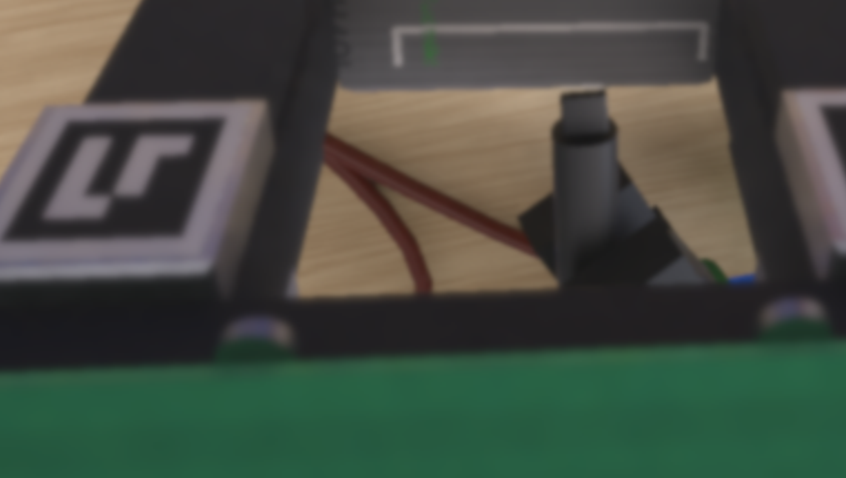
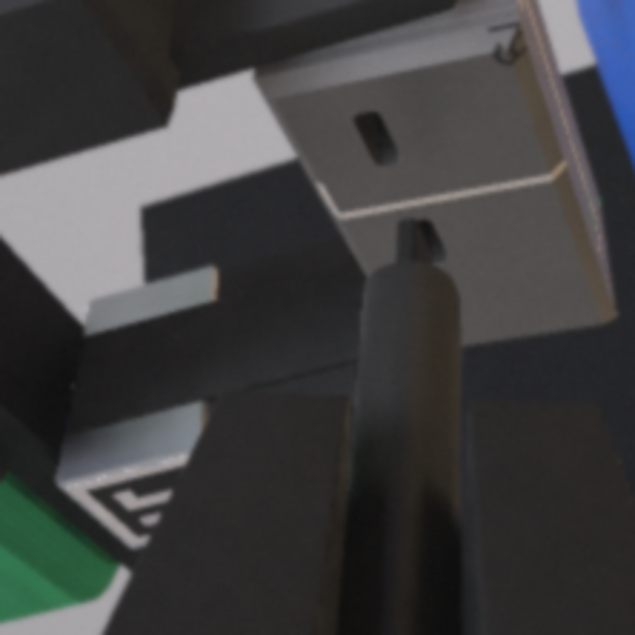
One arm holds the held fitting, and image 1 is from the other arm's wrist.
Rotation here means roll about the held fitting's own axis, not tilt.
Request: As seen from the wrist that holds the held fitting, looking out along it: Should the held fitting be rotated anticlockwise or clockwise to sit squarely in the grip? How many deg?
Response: 16° clockwise
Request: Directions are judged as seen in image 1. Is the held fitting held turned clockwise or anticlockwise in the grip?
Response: clockwise
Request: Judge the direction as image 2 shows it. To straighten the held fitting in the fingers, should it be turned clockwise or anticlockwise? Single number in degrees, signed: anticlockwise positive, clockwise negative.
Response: -16
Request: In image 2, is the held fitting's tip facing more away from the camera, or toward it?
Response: away
